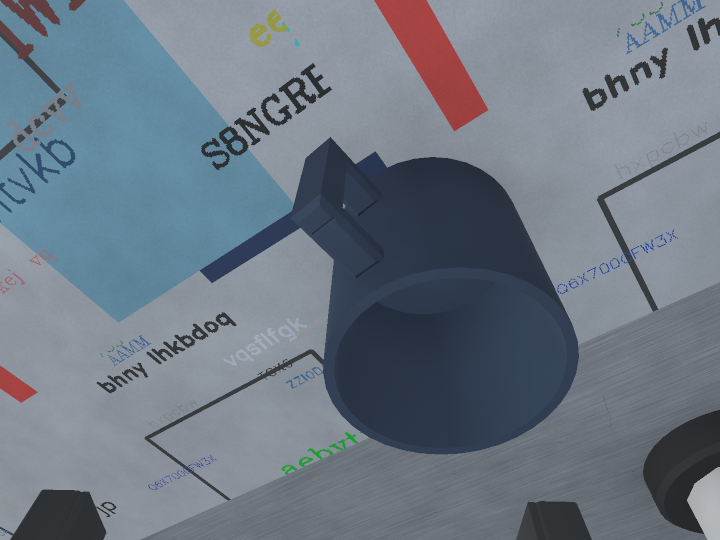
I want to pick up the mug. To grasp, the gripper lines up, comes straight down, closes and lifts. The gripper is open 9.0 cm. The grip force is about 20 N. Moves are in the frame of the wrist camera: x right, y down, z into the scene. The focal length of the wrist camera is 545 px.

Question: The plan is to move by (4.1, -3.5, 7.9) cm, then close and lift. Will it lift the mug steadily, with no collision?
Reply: Yes

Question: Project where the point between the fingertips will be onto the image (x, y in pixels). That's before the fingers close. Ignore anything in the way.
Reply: (444, 318)

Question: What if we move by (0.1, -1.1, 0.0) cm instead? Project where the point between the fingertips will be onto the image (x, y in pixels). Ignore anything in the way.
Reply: (314, 463)

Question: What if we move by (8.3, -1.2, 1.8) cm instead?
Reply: (654, 436)

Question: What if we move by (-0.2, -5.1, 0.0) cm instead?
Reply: (301, 277)

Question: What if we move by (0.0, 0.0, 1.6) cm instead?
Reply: (315, 487)

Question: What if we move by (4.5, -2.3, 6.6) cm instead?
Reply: (462, 359)

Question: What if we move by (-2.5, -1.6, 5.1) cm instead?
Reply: (244, 389)
